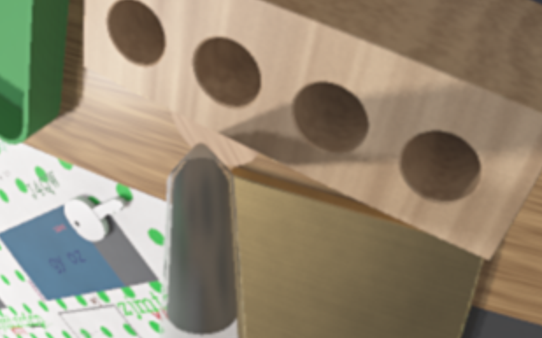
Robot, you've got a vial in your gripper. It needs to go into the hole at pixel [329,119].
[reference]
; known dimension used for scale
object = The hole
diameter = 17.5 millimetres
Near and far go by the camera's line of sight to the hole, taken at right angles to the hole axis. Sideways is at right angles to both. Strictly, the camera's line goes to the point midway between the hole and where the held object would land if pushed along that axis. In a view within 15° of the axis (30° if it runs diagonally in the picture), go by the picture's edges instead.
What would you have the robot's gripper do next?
Swing the vial's tail end 27 degrees to the left and 19 degrees further from the camera, pivoting on its leading end. Shift the vial 17 mm to the right and 31 mm nearer to the camera. Then guide it straight in.
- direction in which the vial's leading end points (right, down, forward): [0.00, -0.46, 0.89]
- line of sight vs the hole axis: 38 degrees
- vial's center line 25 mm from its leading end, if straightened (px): (139, 206)
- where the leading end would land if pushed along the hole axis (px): (207, 143)
